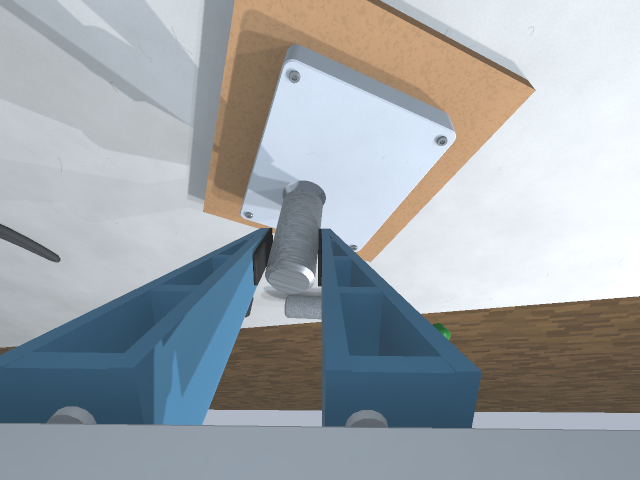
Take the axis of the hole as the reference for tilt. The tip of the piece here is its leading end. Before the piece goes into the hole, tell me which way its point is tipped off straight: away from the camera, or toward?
Away

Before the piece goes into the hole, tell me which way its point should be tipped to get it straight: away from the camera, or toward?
Toward

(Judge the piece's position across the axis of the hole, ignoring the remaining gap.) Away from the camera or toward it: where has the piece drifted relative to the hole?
Away from it

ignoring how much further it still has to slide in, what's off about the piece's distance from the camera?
it's too far

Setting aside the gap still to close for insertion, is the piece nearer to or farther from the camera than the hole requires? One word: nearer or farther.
farther
